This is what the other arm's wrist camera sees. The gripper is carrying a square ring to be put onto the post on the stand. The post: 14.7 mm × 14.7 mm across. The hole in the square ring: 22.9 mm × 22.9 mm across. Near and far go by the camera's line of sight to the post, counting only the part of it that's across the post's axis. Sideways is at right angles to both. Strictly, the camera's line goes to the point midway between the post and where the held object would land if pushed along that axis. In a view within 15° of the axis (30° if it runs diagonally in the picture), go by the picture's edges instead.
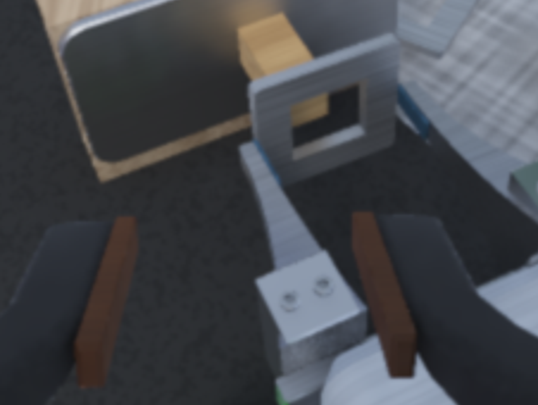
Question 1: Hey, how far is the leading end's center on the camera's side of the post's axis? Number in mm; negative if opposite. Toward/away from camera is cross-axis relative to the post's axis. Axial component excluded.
1

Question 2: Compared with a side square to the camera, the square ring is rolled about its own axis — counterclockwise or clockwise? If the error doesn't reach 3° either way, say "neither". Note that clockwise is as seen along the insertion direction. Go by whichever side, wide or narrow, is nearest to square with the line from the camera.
Clockwise
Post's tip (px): (304, 105)
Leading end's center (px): (323, 110)
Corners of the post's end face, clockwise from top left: (279, 97), (327, 79), (327, 113), (282, 131)
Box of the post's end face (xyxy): [279, 79, 327, 131]
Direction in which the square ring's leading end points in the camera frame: [-0.41, -0.65, 0.64]
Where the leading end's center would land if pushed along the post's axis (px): (313, 96)
